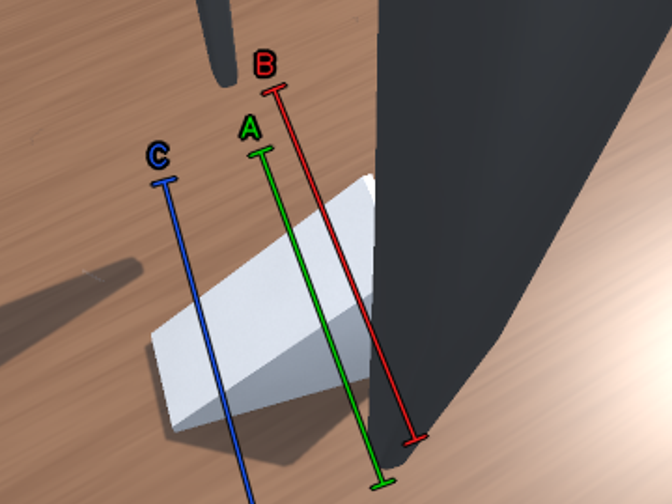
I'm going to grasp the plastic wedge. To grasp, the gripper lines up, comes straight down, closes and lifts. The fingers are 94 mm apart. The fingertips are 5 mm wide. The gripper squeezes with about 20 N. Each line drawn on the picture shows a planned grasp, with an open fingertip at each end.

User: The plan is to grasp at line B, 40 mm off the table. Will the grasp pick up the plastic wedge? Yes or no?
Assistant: No
